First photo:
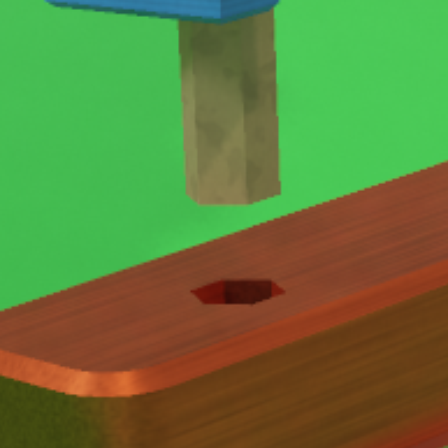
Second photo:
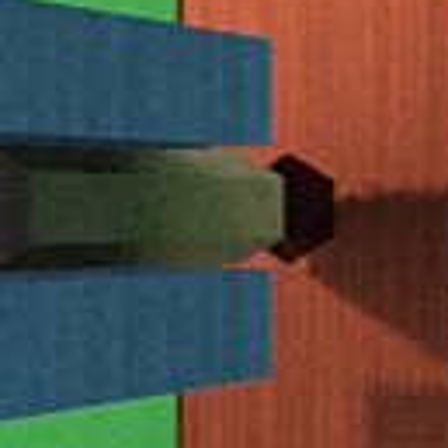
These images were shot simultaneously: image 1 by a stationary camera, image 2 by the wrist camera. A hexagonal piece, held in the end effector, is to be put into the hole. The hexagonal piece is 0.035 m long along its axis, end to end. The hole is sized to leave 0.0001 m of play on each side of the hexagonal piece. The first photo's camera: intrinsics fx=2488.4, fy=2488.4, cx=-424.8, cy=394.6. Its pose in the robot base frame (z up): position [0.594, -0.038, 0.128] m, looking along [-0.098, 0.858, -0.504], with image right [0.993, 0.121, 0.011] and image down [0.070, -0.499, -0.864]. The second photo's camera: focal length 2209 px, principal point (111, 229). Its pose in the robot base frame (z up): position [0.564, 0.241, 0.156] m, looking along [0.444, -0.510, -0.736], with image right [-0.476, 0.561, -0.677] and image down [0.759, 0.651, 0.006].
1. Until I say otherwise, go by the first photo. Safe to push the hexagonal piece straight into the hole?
Yes. It's lined up and straight, so guide it straight in.
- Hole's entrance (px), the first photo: (237, 291)
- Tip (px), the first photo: (233, 194)
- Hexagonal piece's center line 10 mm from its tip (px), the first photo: (228, 82)
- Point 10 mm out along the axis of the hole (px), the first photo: (232, 182)
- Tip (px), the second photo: (237, 207)
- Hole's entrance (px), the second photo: (288, 208)
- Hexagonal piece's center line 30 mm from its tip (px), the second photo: (21, 207)
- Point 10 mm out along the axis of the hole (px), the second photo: (231, 208)
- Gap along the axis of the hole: 8.9 mm
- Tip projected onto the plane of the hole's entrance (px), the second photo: (287, 207)
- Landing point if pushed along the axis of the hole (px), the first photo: (237, 292)
